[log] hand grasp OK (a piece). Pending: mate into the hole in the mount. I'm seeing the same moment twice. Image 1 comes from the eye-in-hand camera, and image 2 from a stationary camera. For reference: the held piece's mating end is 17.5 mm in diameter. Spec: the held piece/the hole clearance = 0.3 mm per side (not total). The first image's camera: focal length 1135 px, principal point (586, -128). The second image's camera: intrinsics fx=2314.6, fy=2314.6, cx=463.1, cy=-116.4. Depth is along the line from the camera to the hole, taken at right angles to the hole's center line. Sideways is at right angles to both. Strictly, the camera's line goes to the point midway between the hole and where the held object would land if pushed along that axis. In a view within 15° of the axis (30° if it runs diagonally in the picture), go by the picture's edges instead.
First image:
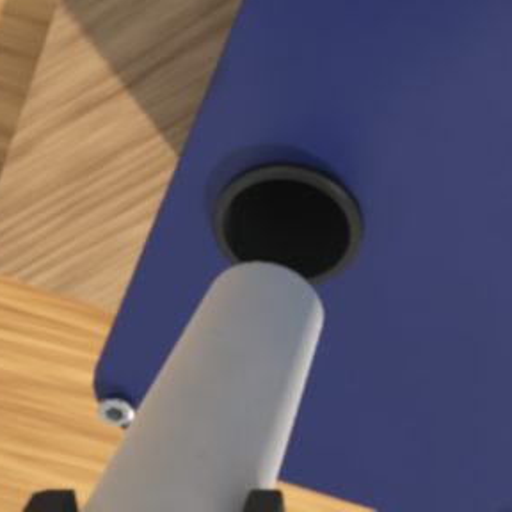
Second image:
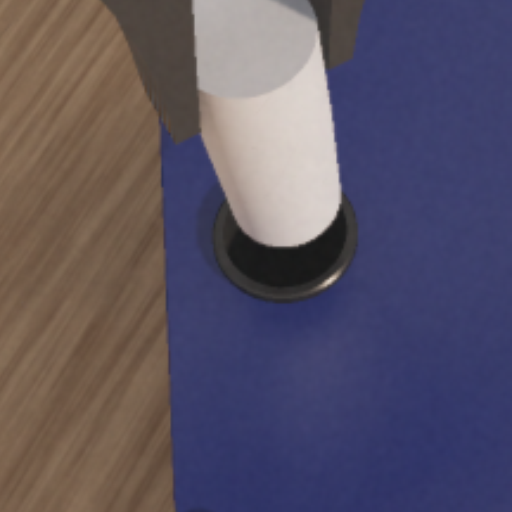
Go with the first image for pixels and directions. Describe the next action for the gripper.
Swing the piece's rear end 3.8 deg to the right, pivoting on its leading end. Shift the piece 0.7 mm to the left and 1.7 mm toward the viewer. Then guide it straight in.
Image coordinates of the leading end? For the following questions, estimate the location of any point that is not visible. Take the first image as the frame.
(265, 309)
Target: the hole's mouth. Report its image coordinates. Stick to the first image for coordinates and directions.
(286, 230)
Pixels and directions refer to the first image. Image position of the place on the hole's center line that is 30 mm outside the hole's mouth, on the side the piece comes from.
(228, 400)
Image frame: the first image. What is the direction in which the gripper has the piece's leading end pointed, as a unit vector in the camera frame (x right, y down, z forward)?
[0.04, -0.35, 0.94]
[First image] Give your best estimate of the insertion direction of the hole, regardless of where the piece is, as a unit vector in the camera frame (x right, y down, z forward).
[-0.01, -0.38, 0.93]
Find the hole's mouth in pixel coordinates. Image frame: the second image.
(284, 230)
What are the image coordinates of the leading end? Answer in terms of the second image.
(286, 197)
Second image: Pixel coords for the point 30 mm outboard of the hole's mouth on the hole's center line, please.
(272, 129)
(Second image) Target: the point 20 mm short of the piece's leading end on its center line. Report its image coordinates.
(268, 128)
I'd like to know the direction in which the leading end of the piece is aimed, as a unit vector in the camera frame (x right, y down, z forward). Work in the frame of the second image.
[0.06, 0.58, 0.82]
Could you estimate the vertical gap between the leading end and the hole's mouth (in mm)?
13.4
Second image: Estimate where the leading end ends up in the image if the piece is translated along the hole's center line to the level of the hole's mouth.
(291, 240)
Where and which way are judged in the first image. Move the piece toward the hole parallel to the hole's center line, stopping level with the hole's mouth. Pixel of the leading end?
(288, 241)
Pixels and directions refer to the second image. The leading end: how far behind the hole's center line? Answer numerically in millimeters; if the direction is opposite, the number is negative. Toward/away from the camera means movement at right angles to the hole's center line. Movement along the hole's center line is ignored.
-1.7
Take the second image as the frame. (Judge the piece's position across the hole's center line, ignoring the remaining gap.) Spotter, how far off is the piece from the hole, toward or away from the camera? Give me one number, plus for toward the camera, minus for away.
+1.7 mm
